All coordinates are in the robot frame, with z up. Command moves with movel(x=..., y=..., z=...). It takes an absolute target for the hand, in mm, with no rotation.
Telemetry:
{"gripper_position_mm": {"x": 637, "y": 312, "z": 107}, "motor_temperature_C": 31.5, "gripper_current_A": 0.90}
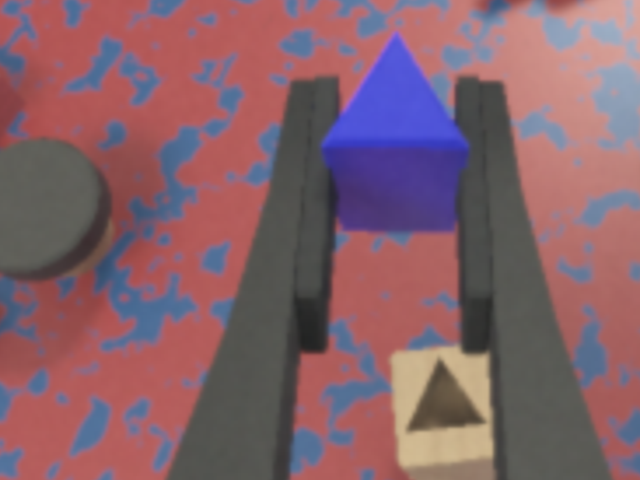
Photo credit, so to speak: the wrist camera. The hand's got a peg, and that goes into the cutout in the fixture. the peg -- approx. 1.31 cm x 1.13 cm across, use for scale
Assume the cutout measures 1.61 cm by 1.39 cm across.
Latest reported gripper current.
0.90 A
